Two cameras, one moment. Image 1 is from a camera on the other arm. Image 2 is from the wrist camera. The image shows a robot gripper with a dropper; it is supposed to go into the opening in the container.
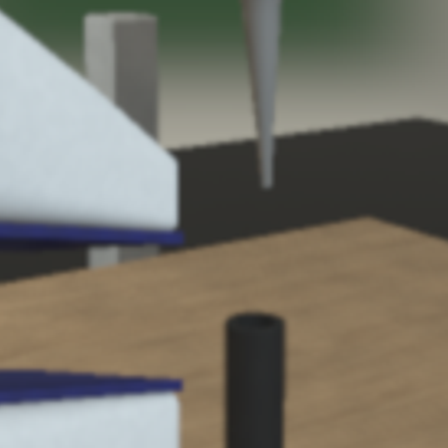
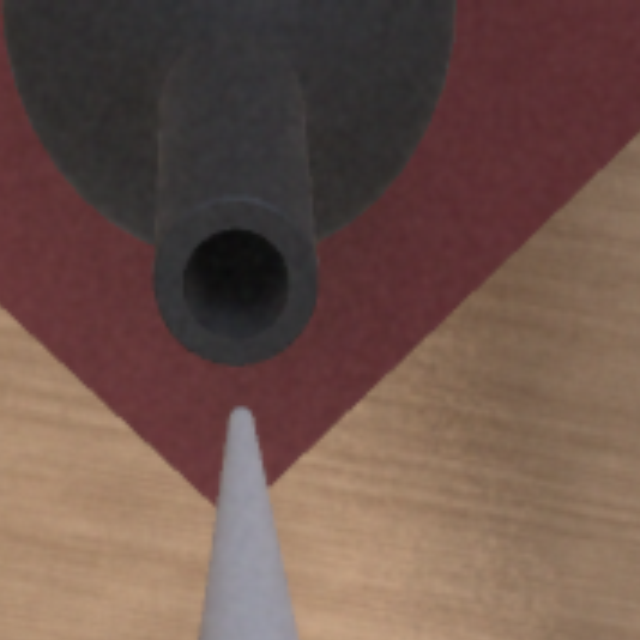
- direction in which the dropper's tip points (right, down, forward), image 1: [0.05, 0.98, 0.22]
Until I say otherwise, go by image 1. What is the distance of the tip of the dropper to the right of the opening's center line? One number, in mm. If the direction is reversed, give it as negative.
2
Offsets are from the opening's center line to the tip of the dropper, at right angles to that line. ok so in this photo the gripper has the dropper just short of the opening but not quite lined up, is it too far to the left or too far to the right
too far to the right
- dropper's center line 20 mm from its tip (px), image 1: (264, 107)
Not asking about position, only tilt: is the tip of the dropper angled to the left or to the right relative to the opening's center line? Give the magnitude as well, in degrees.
3 degrees right
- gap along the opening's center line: 36 mm
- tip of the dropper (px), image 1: (266, 186)
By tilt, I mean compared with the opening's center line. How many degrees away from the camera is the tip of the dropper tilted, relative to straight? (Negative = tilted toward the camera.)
-2°
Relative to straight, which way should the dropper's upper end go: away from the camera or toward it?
Its upper end should go toward the camera.
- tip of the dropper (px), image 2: (241, 418)
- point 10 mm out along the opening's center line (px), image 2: (237, 327)
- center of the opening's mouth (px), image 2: (236, 284)
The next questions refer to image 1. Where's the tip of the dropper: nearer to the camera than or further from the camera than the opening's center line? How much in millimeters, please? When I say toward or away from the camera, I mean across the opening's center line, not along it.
2 mm nearer
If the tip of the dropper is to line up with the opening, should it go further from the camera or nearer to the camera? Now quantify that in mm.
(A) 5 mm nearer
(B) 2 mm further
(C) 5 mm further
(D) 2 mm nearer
B
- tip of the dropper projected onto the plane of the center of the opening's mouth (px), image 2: (236, 252)
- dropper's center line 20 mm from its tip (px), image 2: (245, 544)
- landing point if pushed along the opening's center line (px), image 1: (264, 324)
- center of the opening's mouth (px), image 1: (255, 321)
